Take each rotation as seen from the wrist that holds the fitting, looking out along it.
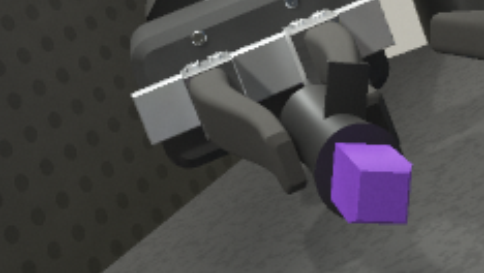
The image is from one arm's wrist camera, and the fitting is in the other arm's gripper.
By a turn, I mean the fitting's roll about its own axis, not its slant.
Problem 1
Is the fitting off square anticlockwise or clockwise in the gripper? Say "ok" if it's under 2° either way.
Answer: Anticlockwise
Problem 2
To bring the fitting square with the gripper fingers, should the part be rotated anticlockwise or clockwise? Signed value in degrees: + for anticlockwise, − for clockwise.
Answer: -26
